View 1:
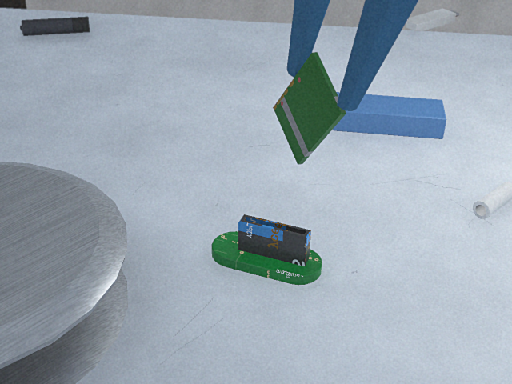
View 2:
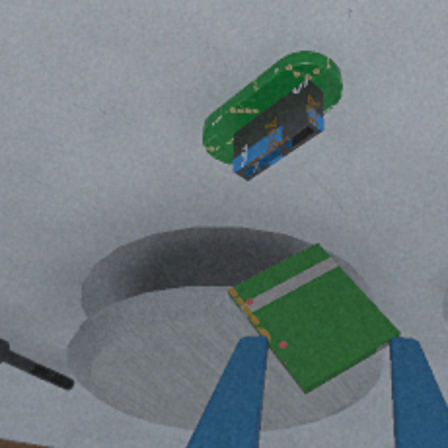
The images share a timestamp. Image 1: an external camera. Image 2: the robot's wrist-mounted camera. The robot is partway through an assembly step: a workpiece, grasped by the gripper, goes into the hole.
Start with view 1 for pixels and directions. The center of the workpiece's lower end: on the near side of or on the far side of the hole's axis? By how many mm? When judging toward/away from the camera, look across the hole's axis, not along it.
Far side, 2.3 mm
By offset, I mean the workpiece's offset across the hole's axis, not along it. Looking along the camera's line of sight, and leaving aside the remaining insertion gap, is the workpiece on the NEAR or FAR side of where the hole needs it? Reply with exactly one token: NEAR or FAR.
FAR
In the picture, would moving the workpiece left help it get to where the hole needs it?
Yes
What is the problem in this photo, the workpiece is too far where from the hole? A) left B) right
B
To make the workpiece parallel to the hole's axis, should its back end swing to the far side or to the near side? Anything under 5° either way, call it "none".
Far side
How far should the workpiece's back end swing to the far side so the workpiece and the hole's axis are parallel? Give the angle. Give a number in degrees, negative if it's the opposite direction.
25
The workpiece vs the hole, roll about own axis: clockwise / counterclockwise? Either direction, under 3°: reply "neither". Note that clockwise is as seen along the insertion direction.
Clockwise
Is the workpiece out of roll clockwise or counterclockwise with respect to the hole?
Clockwise
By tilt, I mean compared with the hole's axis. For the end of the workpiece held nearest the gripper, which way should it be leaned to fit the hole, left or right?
left
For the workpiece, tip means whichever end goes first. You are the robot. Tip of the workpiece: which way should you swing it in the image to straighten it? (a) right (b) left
a
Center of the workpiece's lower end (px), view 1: (287, 135)
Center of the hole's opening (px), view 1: (274, 225)
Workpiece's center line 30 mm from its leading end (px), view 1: (326, 85)
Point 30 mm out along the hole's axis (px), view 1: (277, 157)
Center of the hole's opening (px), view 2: (276, 152)
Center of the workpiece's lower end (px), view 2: (273, 268)
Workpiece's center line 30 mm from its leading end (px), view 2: (348, 357)
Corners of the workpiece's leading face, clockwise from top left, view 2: (227, 289), (317, 242), (317, 248), (228, 295)
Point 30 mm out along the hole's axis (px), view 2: (276, 249)
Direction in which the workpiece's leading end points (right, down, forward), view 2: [-0.54, -0.67, 0.51]
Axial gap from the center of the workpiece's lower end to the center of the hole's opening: 37.8 mm
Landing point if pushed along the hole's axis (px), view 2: (274, 142)
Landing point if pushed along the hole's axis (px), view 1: (282, 222)
